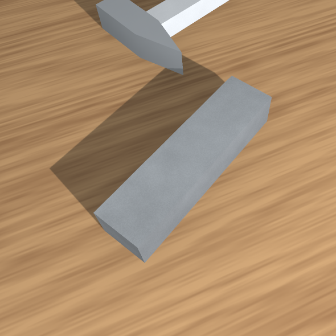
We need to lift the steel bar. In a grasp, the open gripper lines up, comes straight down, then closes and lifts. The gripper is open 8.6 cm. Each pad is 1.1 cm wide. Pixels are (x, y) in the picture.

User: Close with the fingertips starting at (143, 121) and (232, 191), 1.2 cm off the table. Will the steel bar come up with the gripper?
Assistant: Yes.
